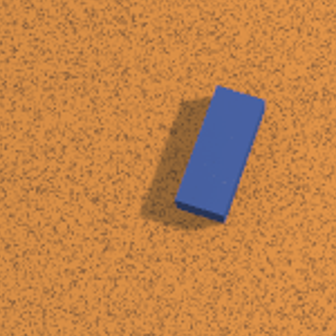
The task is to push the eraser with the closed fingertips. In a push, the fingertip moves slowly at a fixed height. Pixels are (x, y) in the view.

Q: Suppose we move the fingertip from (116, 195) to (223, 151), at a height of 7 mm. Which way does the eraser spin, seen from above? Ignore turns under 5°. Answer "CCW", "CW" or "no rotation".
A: CCW
